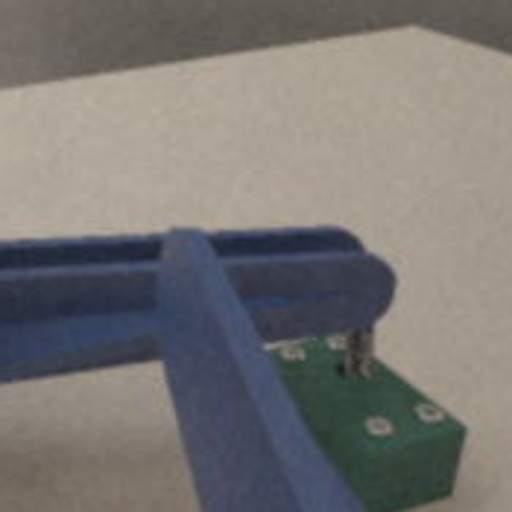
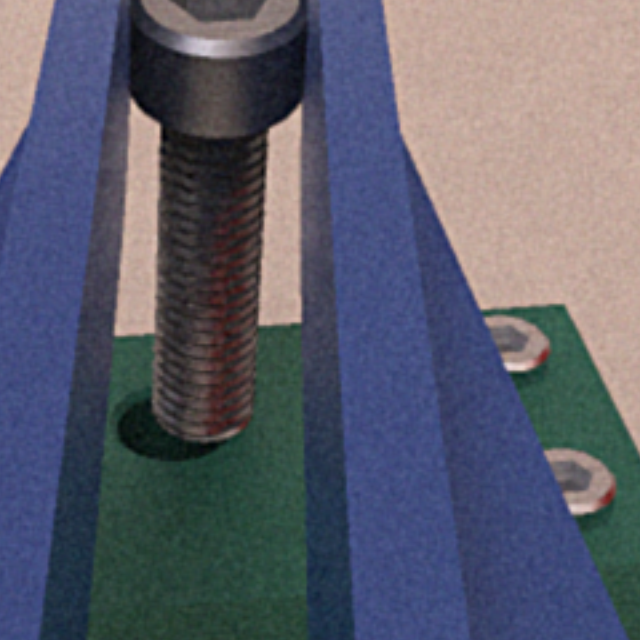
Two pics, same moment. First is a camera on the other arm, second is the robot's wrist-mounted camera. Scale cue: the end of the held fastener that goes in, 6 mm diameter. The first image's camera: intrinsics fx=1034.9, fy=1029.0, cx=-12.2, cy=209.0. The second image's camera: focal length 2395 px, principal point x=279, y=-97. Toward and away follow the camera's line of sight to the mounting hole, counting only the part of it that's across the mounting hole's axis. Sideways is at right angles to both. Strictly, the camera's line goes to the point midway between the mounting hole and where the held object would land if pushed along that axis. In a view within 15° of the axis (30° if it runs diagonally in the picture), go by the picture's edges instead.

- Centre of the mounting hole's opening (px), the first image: x=351, y=369
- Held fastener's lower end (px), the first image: x=358, y=372
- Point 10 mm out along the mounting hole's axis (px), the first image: x=357, y=332
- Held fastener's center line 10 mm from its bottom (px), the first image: x=360, y=334
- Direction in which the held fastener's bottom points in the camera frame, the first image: [0.11, 0.89, 0.44]
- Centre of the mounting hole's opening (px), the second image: x=171, y=421
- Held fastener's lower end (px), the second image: x=203, y=409
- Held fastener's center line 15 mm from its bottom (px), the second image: x=211, y=203
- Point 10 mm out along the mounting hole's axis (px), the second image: x=175, y=275
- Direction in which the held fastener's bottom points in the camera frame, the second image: [-0.05, 0.85, 0.52]
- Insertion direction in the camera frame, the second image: [-0.04, 0.91, 0.42]
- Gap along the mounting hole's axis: 0 mm
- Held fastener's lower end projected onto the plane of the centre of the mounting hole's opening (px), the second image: x=202, y=415
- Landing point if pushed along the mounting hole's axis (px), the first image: x=357, y=373
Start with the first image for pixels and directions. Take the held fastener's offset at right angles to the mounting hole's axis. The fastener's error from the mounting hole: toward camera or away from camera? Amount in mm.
Toward camera, 1 mm.
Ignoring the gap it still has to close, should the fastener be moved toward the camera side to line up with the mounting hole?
No
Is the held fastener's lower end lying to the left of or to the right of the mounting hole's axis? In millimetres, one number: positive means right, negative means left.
2
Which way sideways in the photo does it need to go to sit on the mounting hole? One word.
left
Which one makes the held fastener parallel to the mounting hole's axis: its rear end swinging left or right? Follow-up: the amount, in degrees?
5.1° right
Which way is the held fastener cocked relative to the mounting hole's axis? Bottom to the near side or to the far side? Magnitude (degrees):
3.8° to the far side
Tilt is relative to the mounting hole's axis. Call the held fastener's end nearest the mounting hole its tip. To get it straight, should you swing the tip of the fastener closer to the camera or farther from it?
closer
